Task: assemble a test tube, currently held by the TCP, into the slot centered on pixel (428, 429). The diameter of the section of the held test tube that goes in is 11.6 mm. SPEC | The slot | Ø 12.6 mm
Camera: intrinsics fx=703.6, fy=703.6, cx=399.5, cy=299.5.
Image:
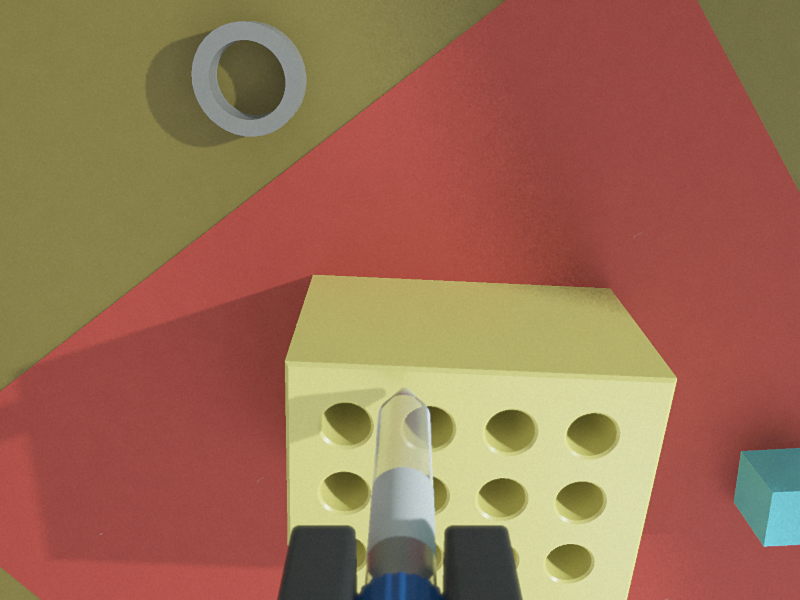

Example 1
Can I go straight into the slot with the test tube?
No. Move the test tube 5 mm to the right and 13 mm further from the camera. Then guide it straight in.
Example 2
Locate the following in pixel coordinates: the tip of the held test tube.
(404,392)
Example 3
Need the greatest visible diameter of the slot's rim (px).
51 px
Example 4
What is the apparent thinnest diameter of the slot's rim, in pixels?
43 px
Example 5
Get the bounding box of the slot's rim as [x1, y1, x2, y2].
[402, 407, 453, 450]
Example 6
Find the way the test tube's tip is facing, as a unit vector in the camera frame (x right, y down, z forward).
[0.01, -0.40, 0.92]
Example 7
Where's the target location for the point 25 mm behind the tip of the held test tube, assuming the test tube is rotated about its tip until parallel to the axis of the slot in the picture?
(404,455)
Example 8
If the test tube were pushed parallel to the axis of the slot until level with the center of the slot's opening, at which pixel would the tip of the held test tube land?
(404,385)
